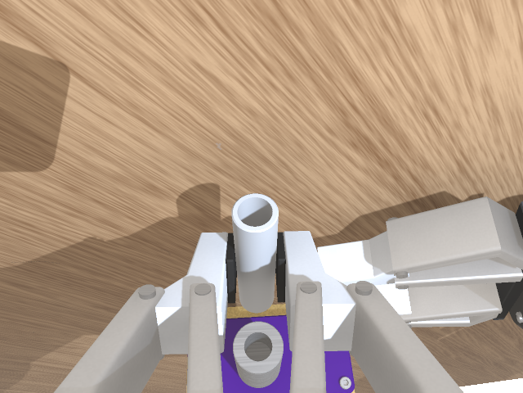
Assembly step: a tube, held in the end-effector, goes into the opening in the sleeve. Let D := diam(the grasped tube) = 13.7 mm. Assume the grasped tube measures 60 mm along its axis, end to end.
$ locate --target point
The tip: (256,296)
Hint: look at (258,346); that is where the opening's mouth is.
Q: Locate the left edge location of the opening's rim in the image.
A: (244,346)
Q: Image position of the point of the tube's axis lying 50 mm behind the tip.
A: (255,229)
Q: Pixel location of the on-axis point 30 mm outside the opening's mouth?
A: (257,331)
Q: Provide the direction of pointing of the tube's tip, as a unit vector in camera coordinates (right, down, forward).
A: [0.00, 0.59, 0.80]
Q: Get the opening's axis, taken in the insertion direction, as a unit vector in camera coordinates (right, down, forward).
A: [0.00, 0.52, 0.85]
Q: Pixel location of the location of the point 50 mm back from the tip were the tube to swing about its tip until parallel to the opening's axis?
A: (255,242)
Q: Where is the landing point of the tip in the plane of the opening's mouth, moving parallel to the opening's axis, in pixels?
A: (257,336)
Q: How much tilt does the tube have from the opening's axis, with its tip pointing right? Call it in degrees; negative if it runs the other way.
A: 0
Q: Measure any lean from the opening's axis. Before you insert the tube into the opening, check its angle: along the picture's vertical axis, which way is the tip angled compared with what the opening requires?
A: Down
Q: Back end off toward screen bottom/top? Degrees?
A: Toward screen top, 5°
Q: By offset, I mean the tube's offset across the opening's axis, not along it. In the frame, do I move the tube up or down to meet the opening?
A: down
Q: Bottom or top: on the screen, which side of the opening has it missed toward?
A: top
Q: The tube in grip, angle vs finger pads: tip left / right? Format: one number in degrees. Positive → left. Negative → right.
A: 0
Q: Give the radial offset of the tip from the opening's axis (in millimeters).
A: 5 mm
